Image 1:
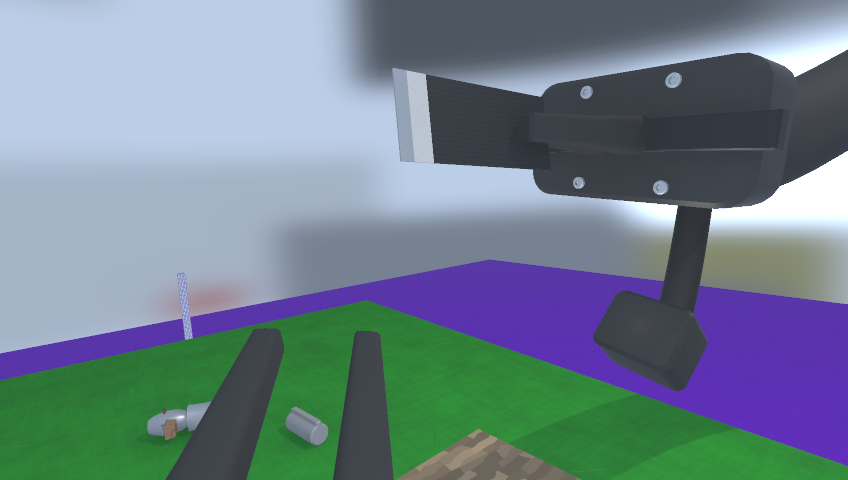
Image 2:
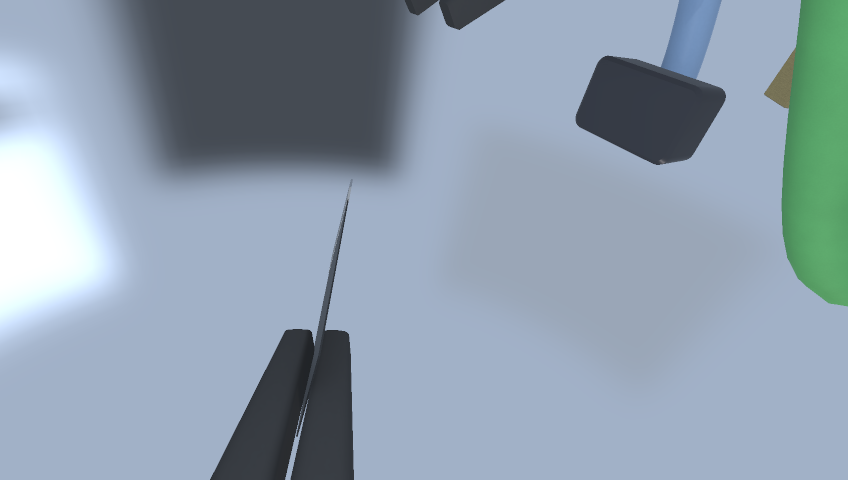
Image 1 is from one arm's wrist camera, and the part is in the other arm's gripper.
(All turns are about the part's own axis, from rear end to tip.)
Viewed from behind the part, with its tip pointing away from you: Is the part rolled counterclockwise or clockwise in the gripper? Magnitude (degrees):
clockwise, 15 deg

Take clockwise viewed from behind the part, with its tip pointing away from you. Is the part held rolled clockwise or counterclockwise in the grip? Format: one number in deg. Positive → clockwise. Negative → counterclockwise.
15

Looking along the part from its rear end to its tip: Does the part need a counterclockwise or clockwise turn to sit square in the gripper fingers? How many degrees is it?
counterclockwise, 15 deg
